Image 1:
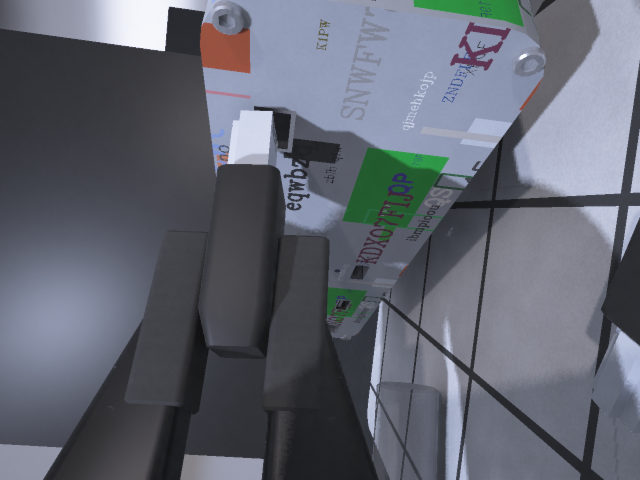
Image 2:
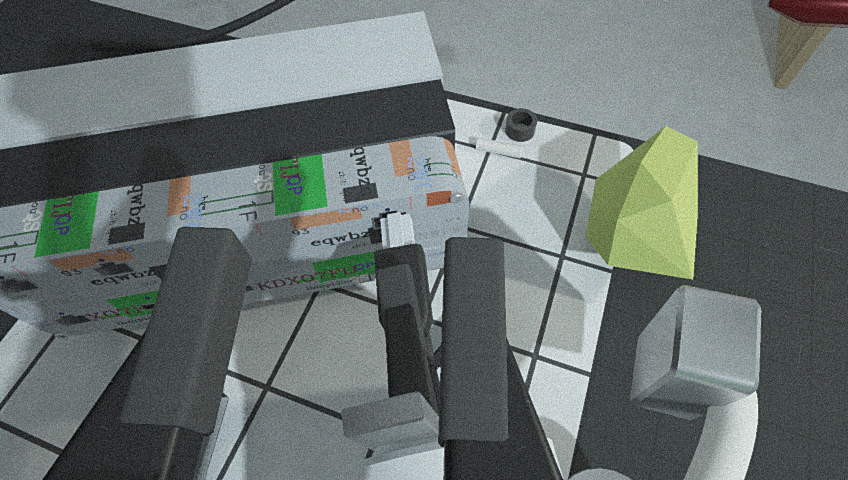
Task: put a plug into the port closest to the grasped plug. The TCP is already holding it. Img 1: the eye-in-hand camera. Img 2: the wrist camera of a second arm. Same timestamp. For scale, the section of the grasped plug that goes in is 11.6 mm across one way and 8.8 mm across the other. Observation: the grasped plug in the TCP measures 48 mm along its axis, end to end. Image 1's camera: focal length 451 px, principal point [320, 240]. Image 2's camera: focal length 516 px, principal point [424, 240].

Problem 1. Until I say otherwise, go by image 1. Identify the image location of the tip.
[260, 127]
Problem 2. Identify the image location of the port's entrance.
[274, 130]
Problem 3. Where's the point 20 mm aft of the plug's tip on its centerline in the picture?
[252, 208]
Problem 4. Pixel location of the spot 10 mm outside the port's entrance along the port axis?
[269, 166]
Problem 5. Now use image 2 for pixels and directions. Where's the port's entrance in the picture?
[389, 220]
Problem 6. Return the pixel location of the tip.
[396, 219]
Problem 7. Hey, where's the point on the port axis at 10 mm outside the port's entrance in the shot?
[393, 241]
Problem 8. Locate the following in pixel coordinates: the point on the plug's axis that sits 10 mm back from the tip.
[398, 241]
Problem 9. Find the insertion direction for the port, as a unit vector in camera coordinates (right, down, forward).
[-0.19, -0.84, 0.50]
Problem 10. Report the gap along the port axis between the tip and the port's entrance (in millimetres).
2.0
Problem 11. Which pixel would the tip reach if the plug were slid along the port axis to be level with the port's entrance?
[395, 215]
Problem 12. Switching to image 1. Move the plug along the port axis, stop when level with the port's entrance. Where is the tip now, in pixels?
[261, 120]
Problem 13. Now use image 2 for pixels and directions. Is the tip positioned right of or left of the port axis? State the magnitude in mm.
2.9 mm right
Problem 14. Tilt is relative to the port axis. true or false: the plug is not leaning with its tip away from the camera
true
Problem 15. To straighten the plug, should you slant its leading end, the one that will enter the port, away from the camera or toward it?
away
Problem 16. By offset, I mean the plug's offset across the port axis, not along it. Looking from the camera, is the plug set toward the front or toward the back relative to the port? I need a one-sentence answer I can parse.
It is set toward the front.
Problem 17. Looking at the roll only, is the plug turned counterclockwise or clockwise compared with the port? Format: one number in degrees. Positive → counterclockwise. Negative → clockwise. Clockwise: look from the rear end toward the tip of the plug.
+7.9
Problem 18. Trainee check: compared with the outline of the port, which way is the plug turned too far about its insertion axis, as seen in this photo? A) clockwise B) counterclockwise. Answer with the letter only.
B
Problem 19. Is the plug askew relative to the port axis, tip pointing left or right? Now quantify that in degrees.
4.6° right
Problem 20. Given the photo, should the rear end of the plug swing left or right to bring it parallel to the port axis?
Right
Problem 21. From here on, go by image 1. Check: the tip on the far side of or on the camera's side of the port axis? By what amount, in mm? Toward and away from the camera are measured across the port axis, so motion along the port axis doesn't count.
2.7 mm to the camera's side
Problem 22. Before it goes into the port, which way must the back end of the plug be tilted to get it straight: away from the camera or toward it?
The back end must be tilted 4.5° toward the camera.
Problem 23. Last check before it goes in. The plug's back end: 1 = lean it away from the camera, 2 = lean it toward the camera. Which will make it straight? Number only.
2
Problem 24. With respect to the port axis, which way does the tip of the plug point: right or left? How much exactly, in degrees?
1.9° left
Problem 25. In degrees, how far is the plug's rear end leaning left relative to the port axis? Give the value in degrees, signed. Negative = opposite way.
-1.9
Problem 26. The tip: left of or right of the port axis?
Left
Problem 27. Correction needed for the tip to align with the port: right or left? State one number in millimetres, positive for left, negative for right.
-3.1
